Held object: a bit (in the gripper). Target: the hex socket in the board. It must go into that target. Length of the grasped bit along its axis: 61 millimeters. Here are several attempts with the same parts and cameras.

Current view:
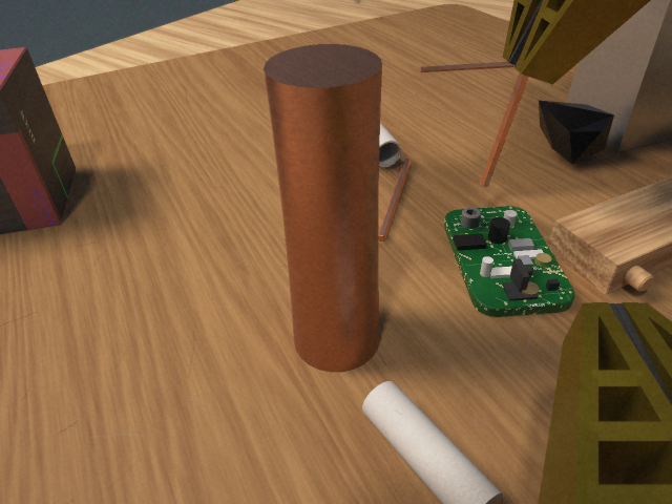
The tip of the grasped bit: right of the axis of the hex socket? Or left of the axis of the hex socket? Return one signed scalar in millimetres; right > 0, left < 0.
+2.9

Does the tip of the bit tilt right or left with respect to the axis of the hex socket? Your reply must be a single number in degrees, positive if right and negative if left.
-9

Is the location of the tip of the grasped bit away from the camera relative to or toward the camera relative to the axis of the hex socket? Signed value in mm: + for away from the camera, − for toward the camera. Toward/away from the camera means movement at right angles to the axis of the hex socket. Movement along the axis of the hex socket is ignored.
+1.8

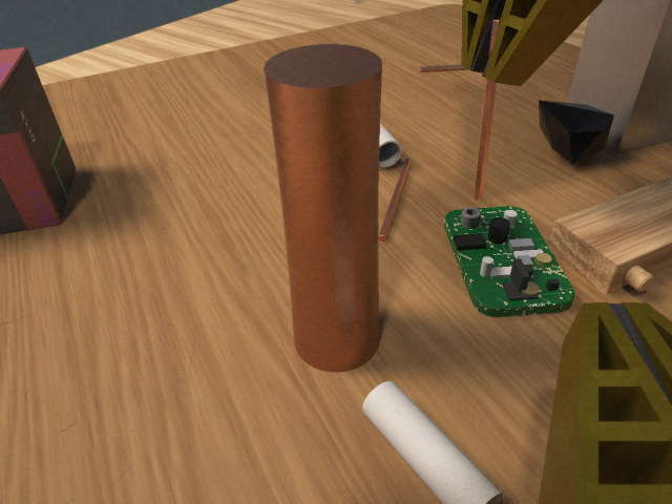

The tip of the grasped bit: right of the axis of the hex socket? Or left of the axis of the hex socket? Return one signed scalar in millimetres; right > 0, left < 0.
+1.4

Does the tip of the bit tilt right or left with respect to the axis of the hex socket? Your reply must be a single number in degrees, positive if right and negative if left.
+3

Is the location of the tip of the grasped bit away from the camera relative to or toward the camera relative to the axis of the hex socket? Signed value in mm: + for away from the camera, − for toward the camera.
-5.3

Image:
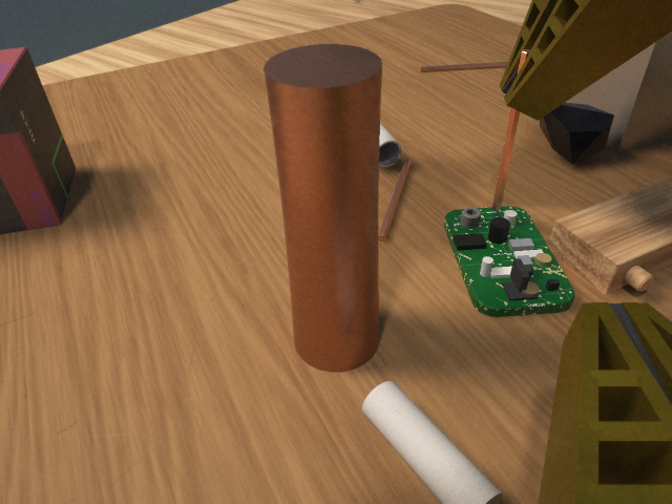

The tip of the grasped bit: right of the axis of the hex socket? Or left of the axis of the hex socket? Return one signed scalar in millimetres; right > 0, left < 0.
+8.9

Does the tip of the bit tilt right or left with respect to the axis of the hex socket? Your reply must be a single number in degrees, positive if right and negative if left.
0

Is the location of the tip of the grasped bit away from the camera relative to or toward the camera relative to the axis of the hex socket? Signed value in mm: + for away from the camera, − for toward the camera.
+4.6

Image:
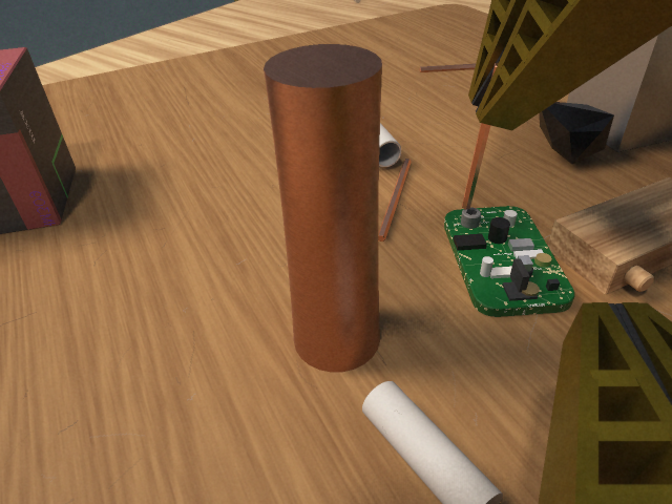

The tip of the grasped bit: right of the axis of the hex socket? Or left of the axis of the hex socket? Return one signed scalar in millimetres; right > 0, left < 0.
-2.5

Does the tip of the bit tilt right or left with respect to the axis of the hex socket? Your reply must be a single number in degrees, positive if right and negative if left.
-4

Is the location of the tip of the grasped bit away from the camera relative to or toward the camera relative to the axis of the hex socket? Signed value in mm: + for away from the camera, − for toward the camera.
+2.5

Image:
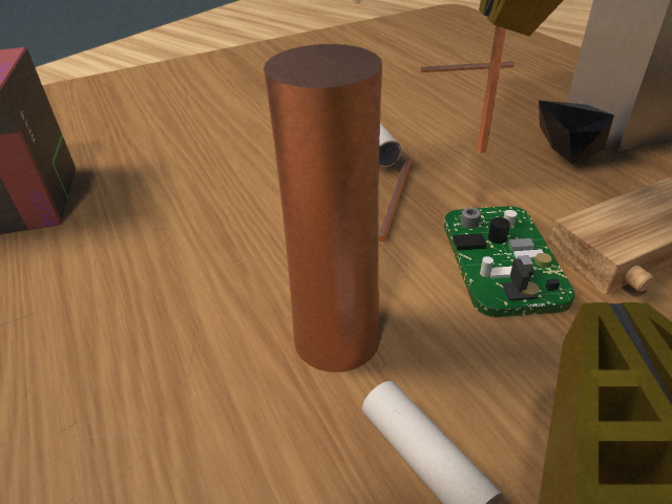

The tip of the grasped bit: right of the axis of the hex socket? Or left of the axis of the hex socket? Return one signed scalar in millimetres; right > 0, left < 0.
0.0

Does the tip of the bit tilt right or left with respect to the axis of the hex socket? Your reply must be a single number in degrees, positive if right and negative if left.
0

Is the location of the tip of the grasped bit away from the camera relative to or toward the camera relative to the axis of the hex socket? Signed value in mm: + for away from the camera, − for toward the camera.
0.0

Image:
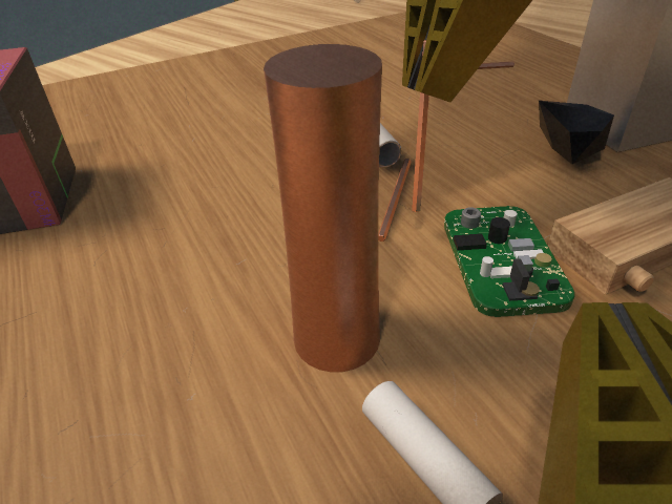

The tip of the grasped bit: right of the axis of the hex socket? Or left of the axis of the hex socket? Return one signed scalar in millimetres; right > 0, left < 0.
-21.2

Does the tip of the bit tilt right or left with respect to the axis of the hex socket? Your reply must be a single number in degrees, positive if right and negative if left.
+1

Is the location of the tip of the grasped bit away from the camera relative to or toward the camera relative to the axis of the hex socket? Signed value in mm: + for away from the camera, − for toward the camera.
-6.1

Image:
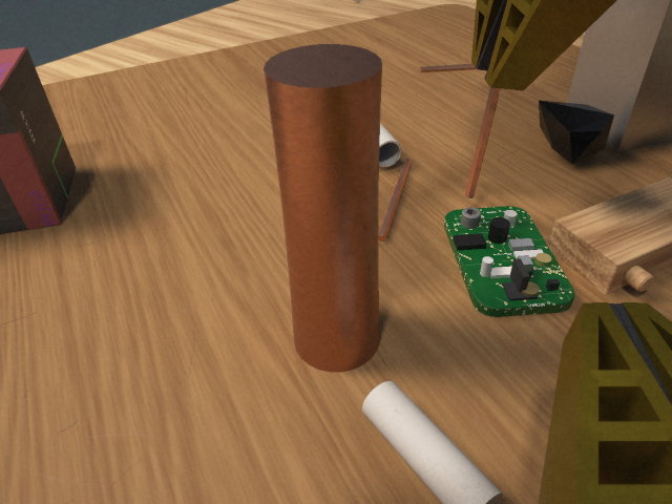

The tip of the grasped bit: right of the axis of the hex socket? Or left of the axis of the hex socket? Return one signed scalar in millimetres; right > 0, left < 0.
-1.8

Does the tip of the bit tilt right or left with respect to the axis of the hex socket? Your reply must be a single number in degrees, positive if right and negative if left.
-4

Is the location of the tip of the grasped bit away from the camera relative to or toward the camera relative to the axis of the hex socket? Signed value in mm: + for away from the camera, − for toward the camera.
-1.0

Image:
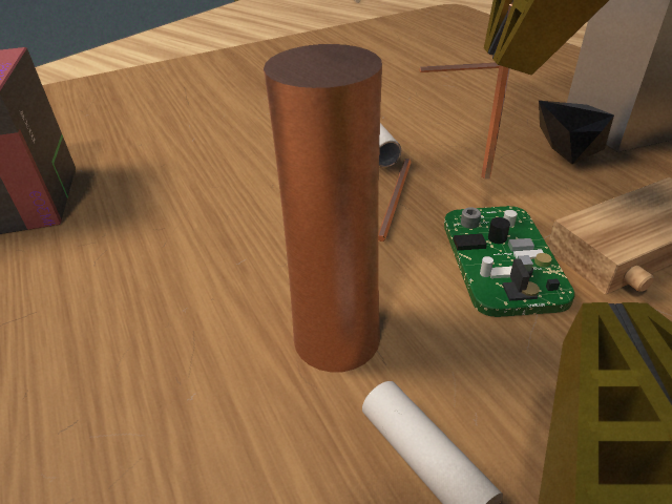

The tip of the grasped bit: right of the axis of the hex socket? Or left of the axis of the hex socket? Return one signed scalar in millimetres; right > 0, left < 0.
+3.1

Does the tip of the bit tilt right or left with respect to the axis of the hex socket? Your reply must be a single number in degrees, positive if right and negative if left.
0

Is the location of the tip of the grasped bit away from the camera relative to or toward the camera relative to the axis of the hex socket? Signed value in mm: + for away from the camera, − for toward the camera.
+3.5
